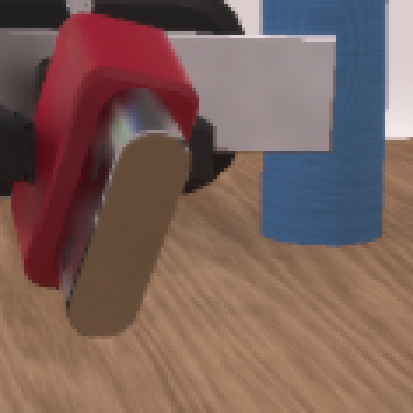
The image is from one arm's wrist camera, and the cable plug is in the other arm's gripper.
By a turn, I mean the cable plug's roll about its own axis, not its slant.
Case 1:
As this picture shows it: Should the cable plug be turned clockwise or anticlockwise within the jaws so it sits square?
Anticlockwise
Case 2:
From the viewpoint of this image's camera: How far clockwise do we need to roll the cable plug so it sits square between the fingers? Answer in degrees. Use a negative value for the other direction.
-11.8
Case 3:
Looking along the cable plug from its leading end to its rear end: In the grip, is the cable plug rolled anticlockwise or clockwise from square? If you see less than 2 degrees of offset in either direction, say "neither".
Clockwise
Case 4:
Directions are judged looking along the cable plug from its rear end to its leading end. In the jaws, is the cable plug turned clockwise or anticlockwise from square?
Anticlockwise
